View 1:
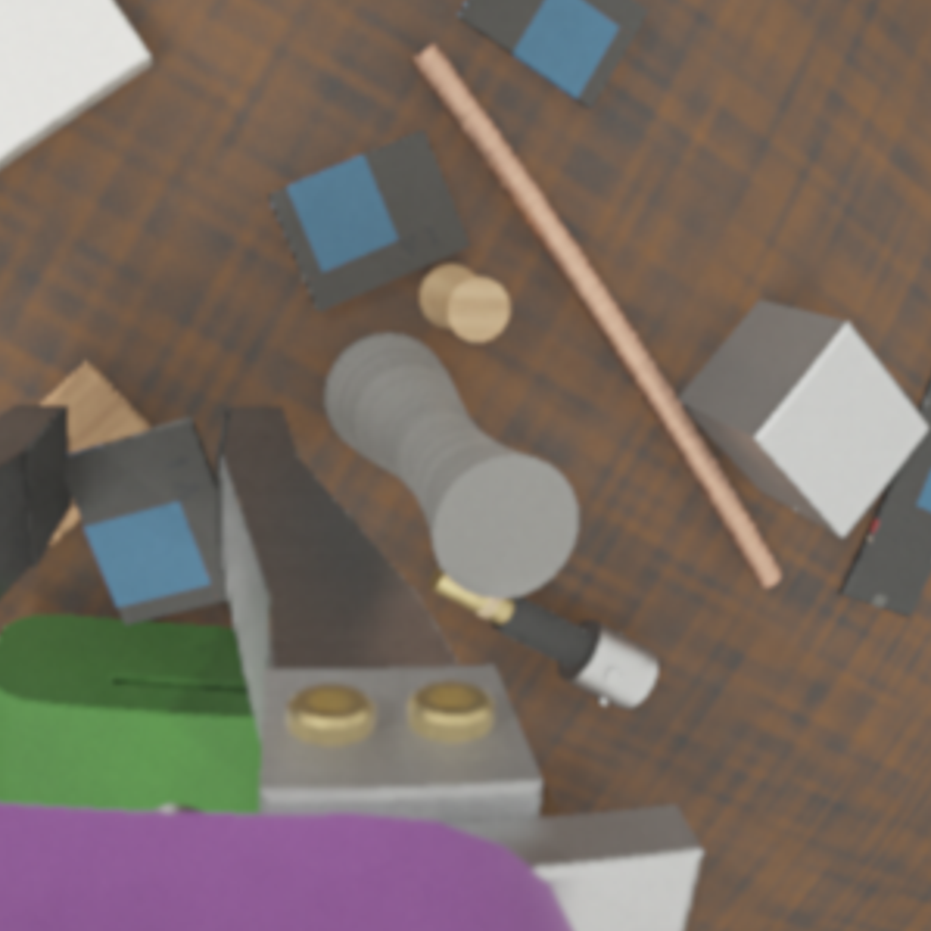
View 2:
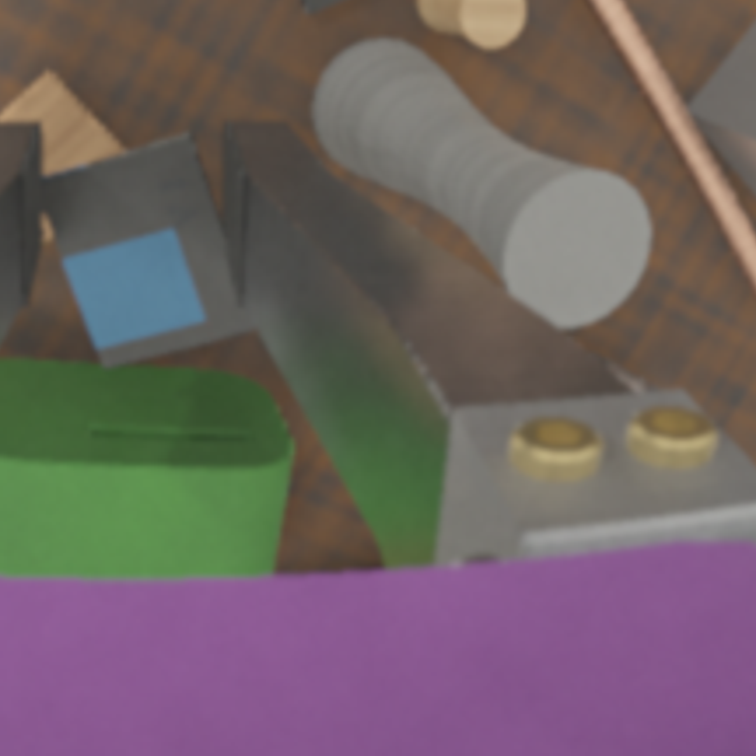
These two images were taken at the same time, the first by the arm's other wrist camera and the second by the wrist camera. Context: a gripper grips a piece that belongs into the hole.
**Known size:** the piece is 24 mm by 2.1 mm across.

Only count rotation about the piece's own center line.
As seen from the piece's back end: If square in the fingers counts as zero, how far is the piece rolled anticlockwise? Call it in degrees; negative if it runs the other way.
-5
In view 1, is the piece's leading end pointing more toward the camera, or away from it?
away
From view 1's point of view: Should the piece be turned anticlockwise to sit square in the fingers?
yes
